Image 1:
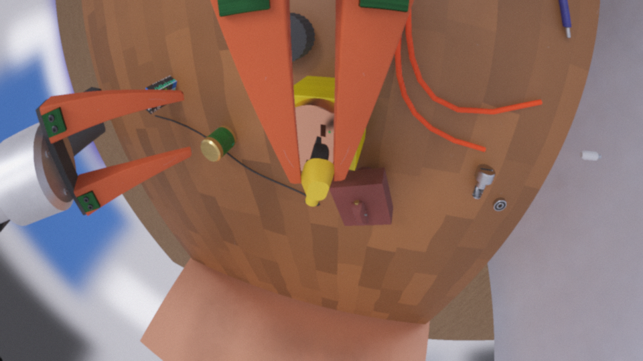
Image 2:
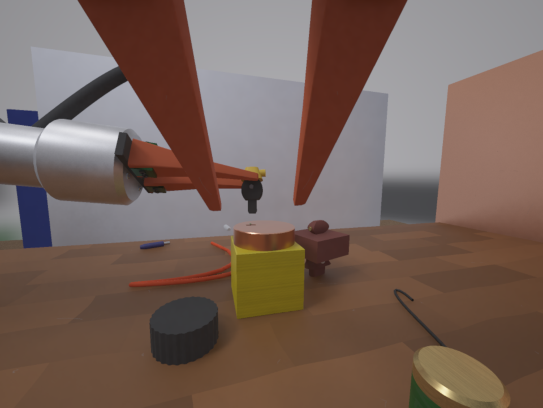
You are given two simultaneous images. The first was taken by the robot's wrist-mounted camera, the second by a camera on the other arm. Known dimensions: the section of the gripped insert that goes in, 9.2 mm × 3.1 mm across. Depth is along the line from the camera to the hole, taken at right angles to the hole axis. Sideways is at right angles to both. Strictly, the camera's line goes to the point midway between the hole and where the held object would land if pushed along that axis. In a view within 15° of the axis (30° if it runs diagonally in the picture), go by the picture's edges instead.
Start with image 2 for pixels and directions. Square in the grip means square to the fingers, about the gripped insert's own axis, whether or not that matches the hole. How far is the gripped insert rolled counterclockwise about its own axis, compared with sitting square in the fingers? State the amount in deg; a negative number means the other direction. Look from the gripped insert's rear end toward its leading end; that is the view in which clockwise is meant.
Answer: -15
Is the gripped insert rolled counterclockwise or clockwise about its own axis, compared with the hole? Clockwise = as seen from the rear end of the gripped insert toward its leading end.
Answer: Clockwise
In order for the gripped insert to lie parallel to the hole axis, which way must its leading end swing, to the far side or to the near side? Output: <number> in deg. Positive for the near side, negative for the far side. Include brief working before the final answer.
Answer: If it were straight, the gripped insert would be seen about 81° from end-on
It's seen about 99° from end-on
Its rear end leans 99 - 81 = 18° to the far side, so its leading end points to the near side
So: -18
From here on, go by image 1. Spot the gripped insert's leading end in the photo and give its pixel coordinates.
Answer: (317, 140)
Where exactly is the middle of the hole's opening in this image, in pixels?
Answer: (322, 130)
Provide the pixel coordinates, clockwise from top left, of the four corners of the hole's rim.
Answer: (320, 124), (325, 125), (325, 137), (320, 136)
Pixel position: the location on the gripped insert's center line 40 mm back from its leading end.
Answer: (317, 180)
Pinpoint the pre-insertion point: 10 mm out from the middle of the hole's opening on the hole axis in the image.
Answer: (318, 137)
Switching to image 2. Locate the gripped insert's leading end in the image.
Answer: (252, 213)
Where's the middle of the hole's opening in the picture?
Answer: (251, 224)
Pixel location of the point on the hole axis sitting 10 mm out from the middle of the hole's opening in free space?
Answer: (251, 215)
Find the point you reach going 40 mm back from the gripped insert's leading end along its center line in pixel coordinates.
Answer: (252, 176)
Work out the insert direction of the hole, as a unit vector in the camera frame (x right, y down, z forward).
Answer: [-0.01, 0.99, 0.12]
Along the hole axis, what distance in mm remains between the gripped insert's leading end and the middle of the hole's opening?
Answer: 12.0 mm
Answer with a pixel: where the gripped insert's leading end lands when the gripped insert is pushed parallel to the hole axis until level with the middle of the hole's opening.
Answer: (252, 224)
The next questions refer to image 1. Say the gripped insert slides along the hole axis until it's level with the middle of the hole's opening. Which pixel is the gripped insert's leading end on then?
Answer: (322, 132)
